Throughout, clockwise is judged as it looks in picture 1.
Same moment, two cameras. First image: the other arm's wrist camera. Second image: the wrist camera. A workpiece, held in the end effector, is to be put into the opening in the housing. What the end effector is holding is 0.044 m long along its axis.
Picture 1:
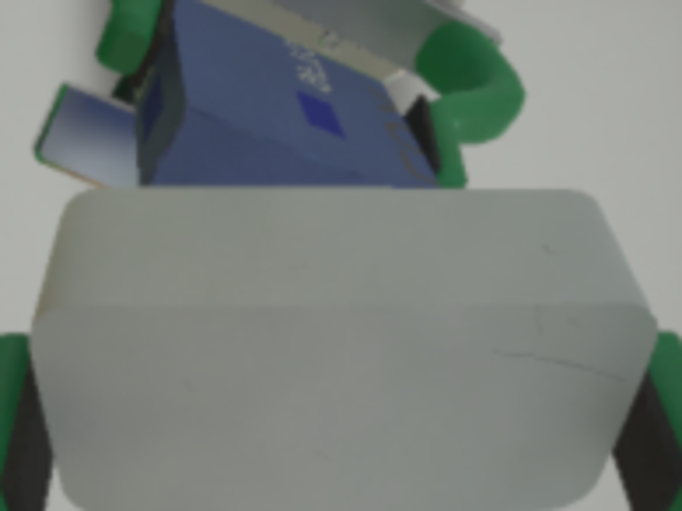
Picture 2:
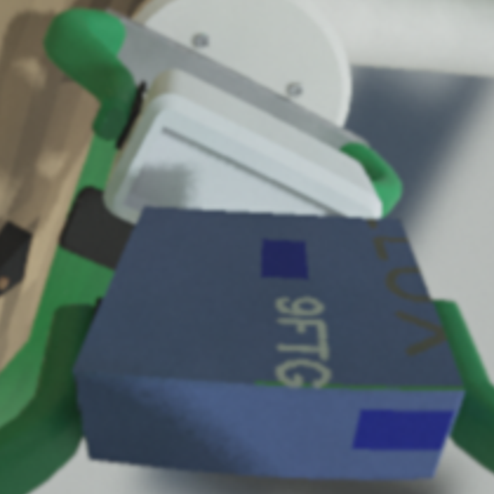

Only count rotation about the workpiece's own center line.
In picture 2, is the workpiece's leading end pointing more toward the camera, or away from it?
Away
